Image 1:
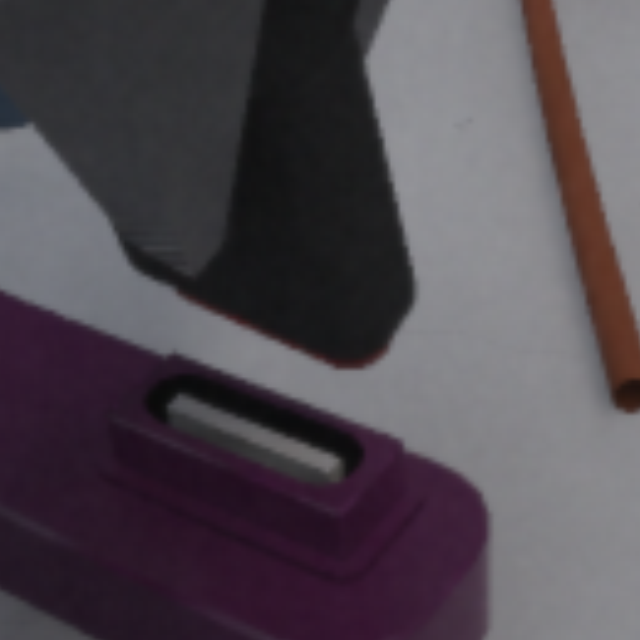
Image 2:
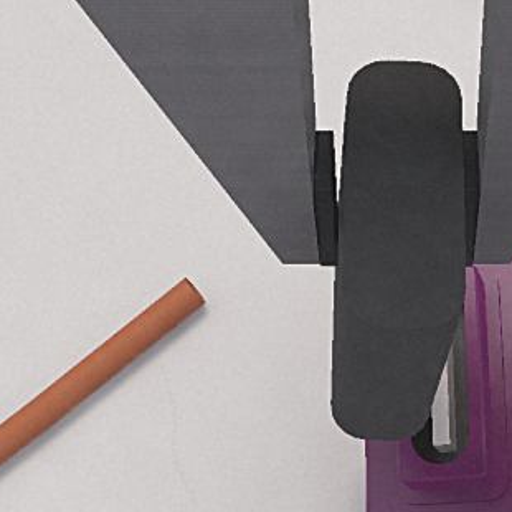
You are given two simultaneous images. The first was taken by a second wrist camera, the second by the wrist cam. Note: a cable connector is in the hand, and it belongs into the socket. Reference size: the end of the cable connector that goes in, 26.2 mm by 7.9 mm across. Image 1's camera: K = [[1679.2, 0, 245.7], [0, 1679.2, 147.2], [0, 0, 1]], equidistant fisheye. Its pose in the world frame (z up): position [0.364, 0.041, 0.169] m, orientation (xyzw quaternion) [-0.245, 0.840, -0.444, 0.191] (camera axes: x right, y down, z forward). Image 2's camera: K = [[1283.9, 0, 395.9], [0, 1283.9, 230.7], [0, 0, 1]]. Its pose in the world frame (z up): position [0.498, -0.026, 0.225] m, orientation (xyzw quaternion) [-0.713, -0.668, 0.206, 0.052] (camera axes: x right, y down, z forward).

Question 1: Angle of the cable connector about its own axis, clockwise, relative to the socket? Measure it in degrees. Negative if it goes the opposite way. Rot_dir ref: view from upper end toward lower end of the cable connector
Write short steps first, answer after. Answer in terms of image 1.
Across its lower end, its midline runs from (258, 334) to (300, 277)
Matched to the socket, that would run from (259, 334) to (299, 276)
So it's rolled about 1° clockwise
=> 1

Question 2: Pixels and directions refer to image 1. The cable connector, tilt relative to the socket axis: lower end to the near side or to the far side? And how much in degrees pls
16° to the far side

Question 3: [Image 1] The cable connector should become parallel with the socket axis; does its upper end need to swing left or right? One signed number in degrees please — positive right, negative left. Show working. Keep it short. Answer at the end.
Lower end at (279, 305)
20 mm back along its center line: (237, 184)
If it were straight, that would be at (260, 141)
The difference has a component of 28.1 px left
At about 10.58 px/mm, that's 28.1 / 10.58 = 2.7 mm
Its upper end leans asin(2.7 / 20) = 8° that way, so its lower end points right
=> 8

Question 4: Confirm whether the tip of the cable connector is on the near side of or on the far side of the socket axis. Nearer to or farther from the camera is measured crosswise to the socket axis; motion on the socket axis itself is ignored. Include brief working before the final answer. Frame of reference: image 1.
Image 1: lower end at (279, 305), socket at (251, 426)
Image 2: lower end at (378, 340), socket at (437, 370)
Let g be the gap along the axis, d the offset away from image 1's camera, and s the offset to the right in image 1
s ≈ 4.5 mm
In image 1 it looks 11.9 mm out along the axis: 0.75 g + 0.66 d - 0.01 s = 11.9
In image 2 it looks -3.9 mm across the axis (right is positive): -1.0 d - 0.09 s = -3.9
Solving: g = 12.9 mm, d = 3.5 mm
=> far side
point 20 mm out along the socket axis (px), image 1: (230, 275)
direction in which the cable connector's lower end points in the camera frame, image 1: [0.21, 0.64, 0.74]
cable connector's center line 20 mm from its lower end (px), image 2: (388, 281)
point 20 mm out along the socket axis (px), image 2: (407, 331)
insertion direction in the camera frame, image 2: [0.23, 0.35, 0.91]
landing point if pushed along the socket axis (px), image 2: (399, 365)
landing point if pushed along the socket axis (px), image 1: (290, 400)
